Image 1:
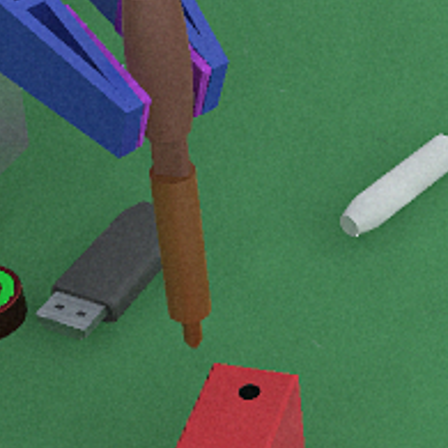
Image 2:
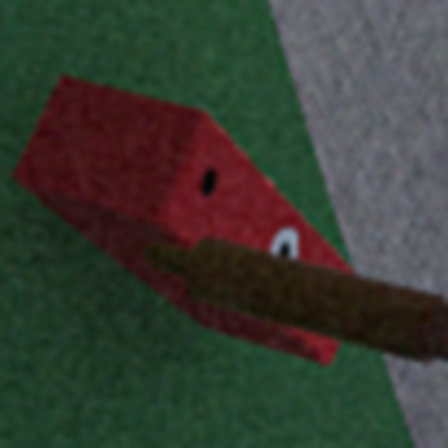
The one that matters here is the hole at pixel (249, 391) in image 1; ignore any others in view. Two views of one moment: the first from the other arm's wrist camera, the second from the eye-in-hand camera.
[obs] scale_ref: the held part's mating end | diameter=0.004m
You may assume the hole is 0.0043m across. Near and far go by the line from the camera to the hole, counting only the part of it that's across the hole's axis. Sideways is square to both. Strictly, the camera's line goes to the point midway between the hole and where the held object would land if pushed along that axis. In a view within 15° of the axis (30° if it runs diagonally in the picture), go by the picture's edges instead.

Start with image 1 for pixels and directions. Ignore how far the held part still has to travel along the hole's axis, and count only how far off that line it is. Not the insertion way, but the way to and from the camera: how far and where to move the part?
15 mm closer to the camera

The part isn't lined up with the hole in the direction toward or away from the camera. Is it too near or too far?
Too far

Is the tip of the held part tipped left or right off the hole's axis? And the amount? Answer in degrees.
left, 1°

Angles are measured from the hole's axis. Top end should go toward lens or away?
toward

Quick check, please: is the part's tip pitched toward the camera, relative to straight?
Yes
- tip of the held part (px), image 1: (194, 345)
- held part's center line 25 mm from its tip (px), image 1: (182, 249)
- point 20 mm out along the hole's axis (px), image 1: (240, 319)
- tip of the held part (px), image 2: (146, 250)
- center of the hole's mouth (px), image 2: (209, 182)
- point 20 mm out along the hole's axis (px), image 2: (329, 214)
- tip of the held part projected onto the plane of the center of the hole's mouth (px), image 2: (140, 248)
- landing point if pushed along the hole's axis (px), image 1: (194, 349)
